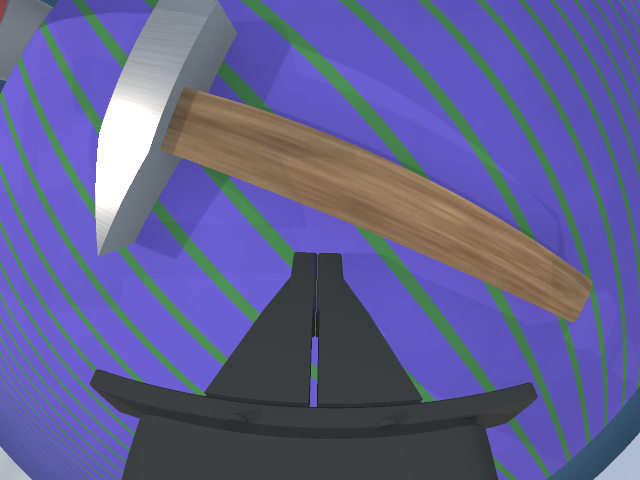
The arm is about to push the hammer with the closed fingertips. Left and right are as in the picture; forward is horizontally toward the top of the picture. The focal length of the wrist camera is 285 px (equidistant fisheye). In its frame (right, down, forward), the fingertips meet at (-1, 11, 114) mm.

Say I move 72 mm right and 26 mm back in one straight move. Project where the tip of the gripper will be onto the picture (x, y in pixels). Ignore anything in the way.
(469, 317)

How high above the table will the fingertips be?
16 mm

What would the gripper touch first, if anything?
Nothing
